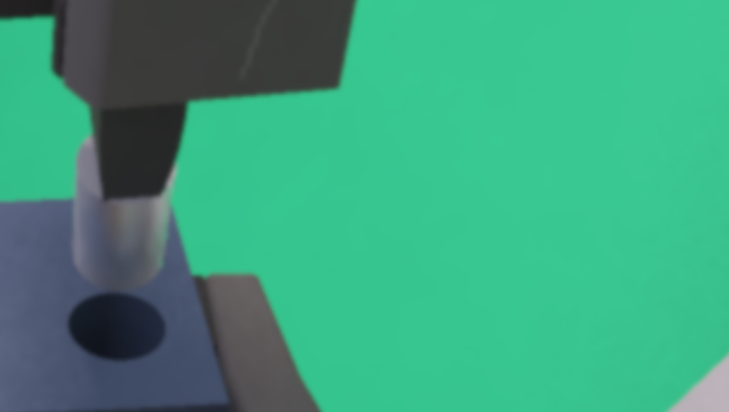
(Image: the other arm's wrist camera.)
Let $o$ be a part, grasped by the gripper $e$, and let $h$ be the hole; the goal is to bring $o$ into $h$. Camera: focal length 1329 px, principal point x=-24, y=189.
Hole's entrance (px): x=116, y=325
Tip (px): x=117, y=254
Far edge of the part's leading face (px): x=120, y=219
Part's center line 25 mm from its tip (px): x=129, y=120
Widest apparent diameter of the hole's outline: 98 px
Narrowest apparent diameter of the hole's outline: 68 px
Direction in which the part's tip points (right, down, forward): [0.04, 0.59, 0.81]
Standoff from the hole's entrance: 12.7 mm
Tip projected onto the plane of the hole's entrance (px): x=111, y=332
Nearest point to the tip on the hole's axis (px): x=123, y=247
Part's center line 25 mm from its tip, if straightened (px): x=132, y=74
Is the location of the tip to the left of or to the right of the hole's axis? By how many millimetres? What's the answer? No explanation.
Left, 0.6 mm
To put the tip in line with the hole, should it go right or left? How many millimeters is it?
Right, 0.6 mm
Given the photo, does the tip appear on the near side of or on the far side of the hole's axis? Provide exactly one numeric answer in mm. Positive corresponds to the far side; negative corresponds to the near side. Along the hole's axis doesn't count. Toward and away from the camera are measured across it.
-1.3
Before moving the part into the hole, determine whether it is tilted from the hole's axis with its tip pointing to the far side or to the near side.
Far side
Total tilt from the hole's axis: 16°
